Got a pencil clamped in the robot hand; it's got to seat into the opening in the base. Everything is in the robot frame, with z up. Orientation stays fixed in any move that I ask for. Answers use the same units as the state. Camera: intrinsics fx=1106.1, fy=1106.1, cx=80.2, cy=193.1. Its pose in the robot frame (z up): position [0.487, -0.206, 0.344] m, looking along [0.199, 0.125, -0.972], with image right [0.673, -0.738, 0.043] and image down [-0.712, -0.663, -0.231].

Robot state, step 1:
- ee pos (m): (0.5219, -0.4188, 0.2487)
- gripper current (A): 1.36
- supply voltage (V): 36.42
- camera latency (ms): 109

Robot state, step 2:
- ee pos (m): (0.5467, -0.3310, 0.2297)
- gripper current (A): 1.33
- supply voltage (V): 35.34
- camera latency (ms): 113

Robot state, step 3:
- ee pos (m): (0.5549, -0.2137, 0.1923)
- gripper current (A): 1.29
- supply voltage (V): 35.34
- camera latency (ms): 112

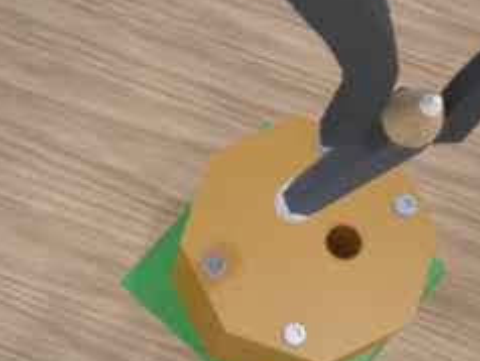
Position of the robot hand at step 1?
(0.5219, -0.4188, 0.2487)
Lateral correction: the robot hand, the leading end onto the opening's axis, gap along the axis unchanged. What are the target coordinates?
(0.5706, -0.2278, 0.1935)
